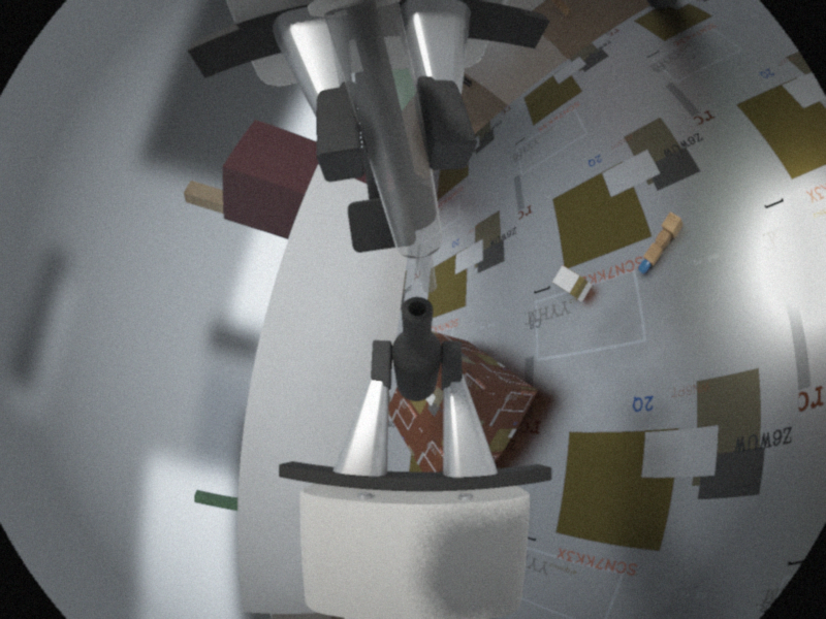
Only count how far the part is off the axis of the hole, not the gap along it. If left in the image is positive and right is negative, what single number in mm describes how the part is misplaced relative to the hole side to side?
-3.6 mm
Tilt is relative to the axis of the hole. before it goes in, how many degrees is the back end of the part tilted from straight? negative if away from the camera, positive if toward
+2°
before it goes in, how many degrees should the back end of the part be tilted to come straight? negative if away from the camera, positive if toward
-2°
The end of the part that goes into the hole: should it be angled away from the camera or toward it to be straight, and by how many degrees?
Toward the camera, 2°
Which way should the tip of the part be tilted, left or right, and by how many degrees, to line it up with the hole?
Left, 10 degrees
